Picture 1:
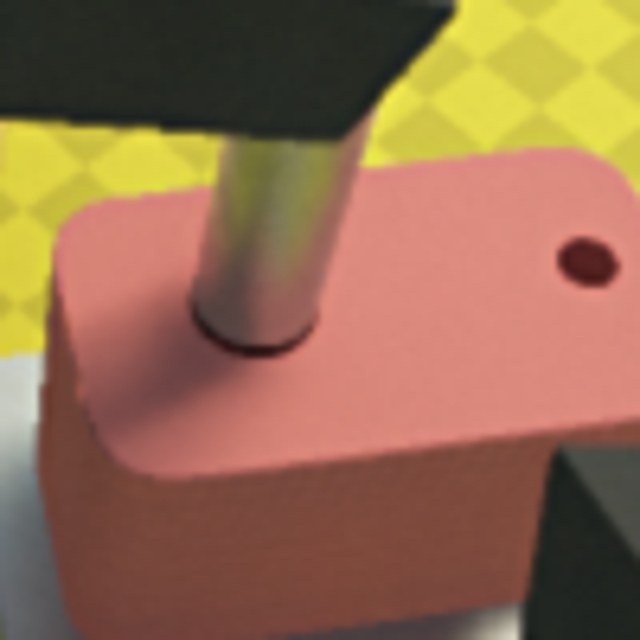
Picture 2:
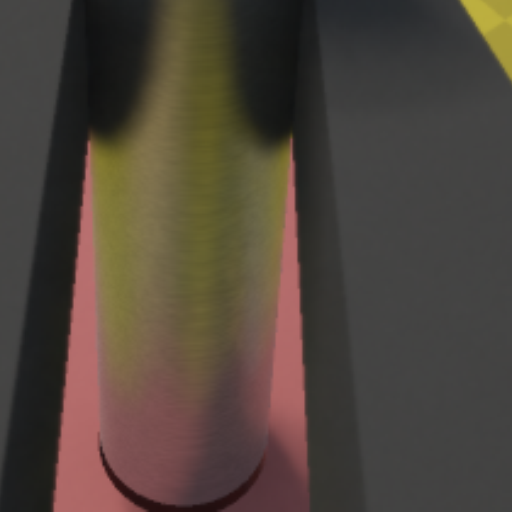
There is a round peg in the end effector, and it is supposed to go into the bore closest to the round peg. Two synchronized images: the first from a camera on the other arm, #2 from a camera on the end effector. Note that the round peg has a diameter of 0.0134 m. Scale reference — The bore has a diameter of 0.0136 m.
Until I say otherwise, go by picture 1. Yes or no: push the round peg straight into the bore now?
Yes. It's lined up and straight, so push it straight in.
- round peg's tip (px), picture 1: [255, 293]
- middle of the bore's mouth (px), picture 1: [254, 304]
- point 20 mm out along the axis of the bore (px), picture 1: [282, 188]
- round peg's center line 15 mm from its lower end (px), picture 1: [277, 206]
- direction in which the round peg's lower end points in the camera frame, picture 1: [-0.03, 0.52, 0.85]
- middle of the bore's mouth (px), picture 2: [183, 438]
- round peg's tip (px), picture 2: [183, 427]
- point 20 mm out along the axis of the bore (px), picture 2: [186, 305]
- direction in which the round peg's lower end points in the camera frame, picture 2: [-0.03, 0.69, 0.72]
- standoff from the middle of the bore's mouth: 2.1 mm
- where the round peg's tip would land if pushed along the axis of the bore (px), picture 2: [183, 440]
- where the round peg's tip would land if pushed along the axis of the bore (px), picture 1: [253, 304]
